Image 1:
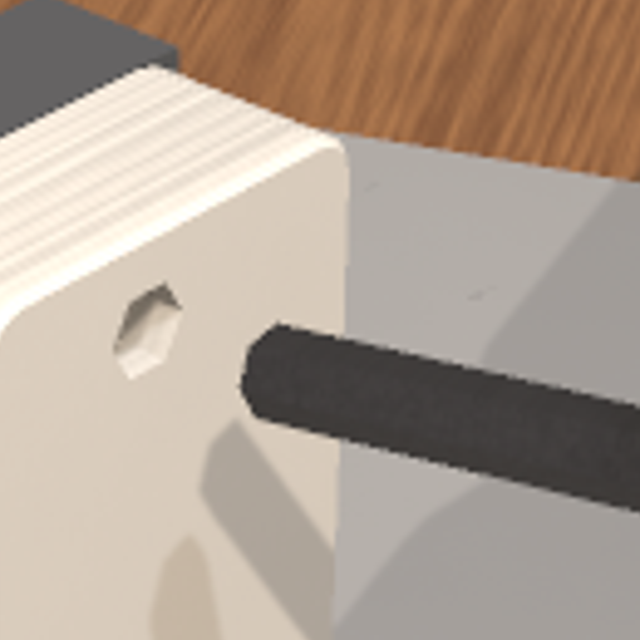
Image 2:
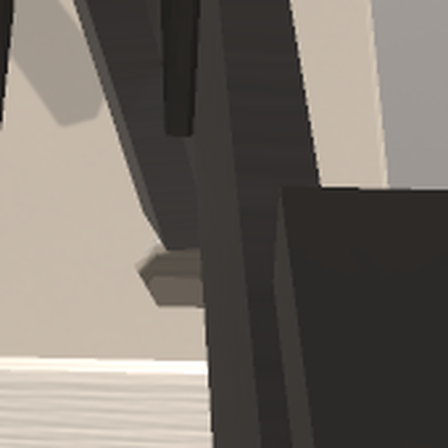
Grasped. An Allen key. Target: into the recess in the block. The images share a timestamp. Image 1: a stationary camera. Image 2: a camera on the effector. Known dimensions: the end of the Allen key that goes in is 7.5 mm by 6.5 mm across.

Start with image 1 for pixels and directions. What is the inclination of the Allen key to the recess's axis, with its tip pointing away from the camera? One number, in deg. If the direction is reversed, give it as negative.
-5.1

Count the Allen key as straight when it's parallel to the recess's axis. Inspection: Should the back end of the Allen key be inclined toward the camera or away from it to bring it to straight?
The back end should be inclined 5.1° toward the camera.

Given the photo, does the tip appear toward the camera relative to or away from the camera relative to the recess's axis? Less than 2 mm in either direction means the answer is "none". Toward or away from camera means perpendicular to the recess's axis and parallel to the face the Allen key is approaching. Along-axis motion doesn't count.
none

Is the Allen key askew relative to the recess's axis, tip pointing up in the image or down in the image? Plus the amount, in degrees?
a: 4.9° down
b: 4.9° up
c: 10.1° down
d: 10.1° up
c
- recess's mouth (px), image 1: [147, 331]
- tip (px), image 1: [261, 369]
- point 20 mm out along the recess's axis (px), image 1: [348, 423]
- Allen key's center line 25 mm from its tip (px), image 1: [562, 441]
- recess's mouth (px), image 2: [181, 266]
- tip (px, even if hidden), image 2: [189, 211]
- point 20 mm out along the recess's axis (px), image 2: [195, 141]
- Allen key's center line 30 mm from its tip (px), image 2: [136, 28]
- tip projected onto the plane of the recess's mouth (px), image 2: [182, 280]
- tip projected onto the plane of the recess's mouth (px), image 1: [147, 317]

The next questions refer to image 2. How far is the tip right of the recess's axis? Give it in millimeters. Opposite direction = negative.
0.2

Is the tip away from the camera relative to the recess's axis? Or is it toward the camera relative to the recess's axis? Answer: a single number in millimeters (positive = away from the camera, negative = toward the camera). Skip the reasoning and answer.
-1.2

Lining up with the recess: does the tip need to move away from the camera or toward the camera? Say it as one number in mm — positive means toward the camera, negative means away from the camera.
-1.2
